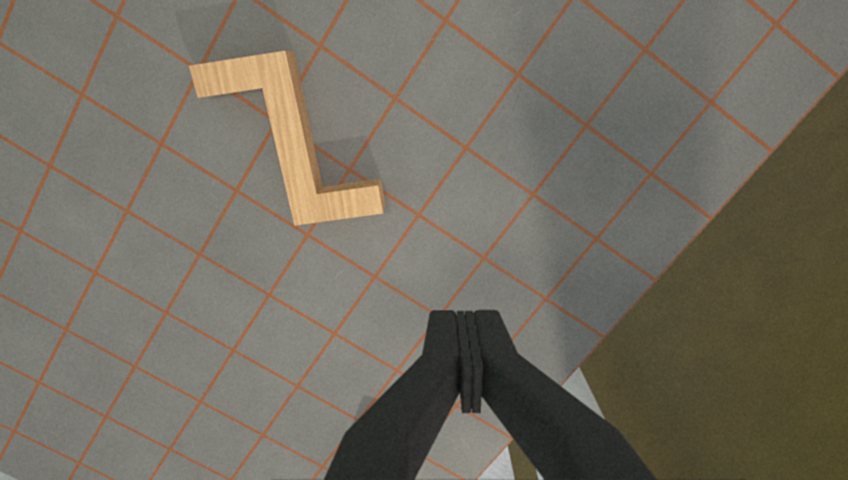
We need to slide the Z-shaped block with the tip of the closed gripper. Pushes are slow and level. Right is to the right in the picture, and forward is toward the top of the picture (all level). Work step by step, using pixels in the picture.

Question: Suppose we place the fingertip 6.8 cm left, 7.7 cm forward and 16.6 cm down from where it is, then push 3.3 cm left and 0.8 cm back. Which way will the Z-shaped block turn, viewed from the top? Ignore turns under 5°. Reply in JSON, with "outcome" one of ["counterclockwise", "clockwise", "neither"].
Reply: Center of mass: (294, 140)
Path: (325, 60) to (267, 76)
Looking along the push, its line passes 3.7 cm right of the center of mass.
Pushing on the right turns it counterclockwise.
Answer: {"outcome": "counterclockwise"}
